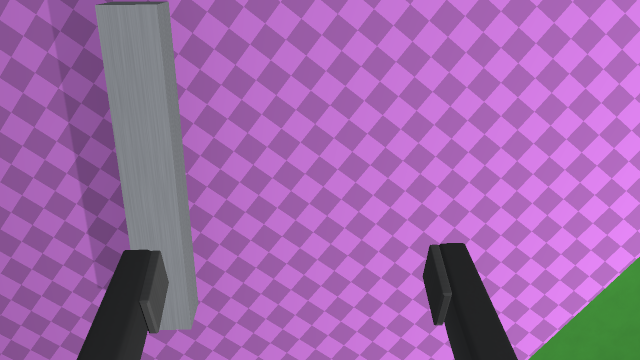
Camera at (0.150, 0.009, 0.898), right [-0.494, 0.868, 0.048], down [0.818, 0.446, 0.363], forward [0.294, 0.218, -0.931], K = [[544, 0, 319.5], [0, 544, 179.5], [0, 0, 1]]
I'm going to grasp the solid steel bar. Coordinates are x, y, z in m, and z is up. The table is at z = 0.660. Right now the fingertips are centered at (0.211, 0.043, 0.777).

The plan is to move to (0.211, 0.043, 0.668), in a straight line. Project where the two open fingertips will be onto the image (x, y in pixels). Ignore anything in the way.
(219, 139) and (369, 137)

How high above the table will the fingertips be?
0.008 m

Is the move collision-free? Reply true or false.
true

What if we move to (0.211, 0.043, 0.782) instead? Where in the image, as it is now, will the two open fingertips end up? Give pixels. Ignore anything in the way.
(160, 276) and (430, 270)

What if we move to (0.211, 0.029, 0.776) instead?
(112, 243) and (377, 237)

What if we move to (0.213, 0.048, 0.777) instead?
(179, 279) and (436, 273)

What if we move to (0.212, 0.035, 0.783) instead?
(124, 268) and (399, 261)
